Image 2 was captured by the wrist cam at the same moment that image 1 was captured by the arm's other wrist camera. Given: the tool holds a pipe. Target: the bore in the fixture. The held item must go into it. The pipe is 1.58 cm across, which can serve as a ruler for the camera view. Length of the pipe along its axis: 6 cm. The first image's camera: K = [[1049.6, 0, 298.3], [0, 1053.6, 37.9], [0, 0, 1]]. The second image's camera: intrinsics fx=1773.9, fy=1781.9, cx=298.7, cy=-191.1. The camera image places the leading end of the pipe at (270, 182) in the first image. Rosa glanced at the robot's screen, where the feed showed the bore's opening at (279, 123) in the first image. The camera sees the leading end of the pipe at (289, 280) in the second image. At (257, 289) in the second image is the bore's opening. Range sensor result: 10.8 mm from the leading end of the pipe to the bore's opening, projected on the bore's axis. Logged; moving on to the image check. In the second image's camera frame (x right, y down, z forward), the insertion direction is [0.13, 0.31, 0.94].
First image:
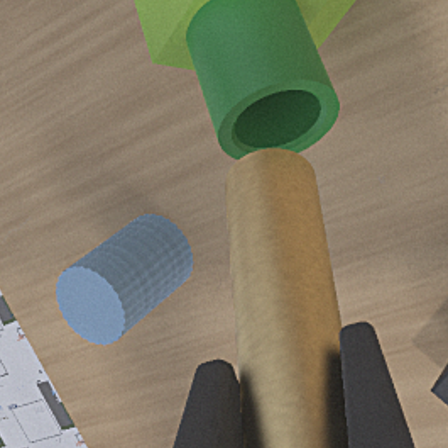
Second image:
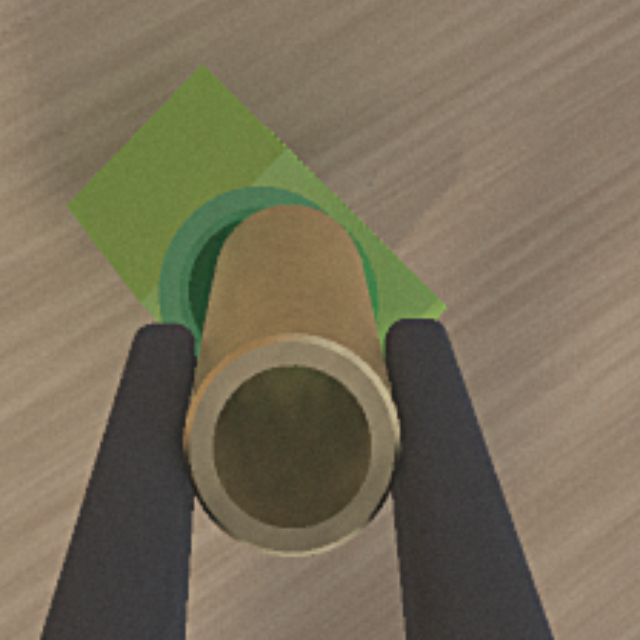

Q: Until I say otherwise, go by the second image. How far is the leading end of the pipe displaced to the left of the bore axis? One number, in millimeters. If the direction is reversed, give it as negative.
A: -5
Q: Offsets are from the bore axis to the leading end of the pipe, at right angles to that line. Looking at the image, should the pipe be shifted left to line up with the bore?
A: Yes
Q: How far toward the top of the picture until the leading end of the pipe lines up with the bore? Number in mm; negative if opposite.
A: 0
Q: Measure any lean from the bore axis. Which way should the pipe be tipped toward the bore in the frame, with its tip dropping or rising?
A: dropping
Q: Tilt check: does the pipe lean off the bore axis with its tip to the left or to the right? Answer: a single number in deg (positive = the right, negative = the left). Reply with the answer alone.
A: -8
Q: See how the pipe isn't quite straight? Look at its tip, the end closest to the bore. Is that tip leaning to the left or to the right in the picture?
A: Left
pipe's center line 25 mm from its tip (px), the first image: (284, 296)
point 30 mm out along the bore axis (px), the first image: (333, 266)
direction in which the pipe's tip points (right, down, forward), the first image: [-0.11, -0.58, 0.81]
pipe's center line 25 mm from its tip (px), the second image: (290, 334)
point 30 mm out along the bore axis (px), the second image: (209, 270)
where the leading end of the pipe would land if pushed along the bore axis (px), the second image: (302, 286)
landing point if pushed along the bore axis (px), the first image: (253, 134)
